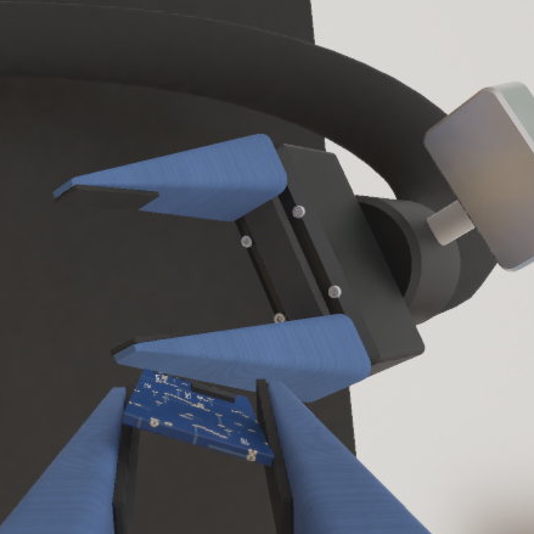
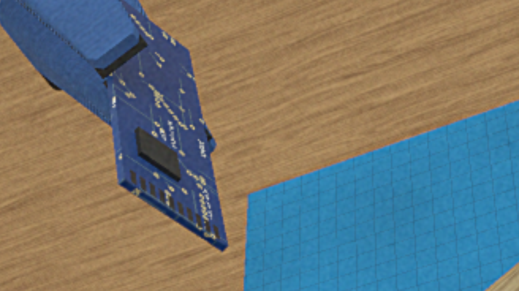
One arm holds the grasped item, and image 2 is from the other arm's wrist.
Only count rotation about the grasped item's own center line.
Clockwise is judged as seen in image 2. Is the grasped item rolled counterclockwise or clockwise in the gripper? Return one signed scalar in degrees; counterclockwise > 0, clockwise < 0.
+18
